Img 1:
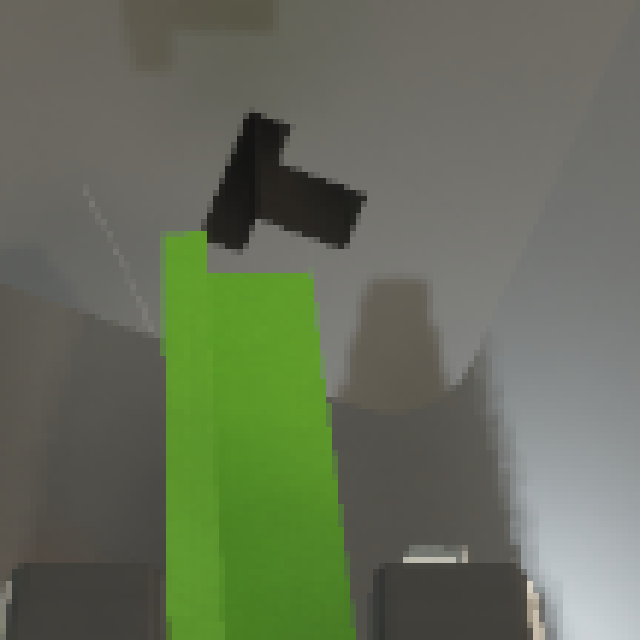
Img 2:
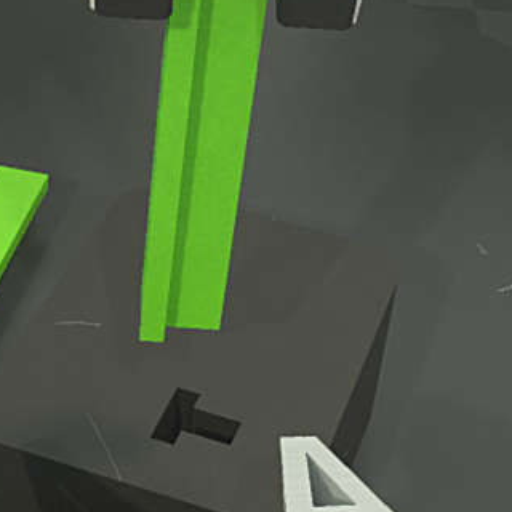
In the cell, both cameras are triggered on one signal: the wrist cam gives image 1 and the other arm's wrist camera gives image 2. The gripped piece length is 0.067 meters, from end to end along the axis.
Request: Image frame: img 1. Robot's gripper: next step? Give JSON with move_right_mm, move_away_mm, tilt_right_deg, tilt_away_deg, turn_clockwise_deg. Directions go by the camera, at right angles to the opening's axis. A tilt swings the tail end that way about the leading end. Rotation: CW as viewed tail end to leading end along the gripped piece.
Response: {"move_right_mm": 3.7, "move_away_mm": 0.4, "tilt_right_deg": -2, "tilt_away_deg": -1, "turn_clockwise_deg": 21}
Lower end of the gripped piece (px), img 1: (237, 296)
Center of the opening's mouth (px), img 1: (290, 199)
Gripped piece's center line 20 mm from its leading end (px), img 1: (246, 432)
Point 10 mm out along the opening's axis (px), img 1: (290, 251)
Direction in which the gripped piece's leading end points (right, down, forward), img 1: [-0.04, -0.58, 0.82]
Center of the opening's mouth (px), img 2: (199, 422)
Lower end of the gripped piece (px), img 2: (179, 319)
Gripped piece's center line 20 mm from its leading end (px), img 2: (193, 198)
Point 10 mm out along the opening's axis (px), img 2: (204, 371)
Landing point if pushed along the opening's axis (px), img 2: (173, 419)
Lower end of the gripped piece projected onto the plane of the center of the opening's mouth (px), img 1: (240, 194)

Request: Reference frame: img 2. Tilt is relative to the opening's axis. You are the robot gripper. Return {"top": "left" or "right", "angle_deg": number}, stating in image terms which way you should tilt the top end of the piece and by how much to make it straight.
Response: {"top": "left", "angle_deg": 2}

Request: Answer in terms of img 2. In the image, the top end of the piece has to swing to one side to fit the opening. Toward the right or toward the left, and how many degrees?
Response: Toward the left, 2°

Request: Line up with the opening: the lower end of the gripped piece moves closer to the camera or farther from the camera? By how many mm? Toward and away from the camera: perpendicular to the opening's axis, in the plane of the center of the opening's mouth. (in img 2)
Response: 0.2 mm closer

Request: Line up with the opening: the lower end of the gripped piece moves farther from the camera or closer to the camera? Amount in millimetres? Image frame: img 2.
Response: 0.2 mm closer
